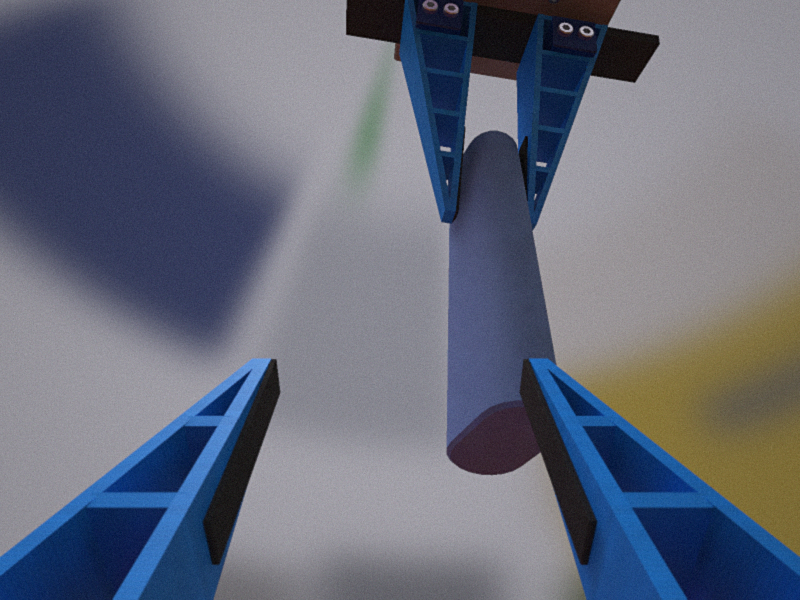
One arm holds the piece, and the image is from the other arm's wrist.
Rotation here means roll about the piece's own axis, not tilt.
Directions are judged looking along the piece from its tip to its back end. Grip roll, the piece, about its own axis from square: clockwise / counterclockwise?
Clockwise
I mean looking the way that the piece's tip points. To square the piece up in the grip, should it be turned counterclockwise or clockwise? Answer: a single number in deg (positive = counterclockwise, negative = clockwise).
-17
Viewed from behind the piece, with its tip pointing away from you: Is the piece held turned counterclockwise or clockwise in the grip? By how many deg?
Counterclockwise, 17 degrees
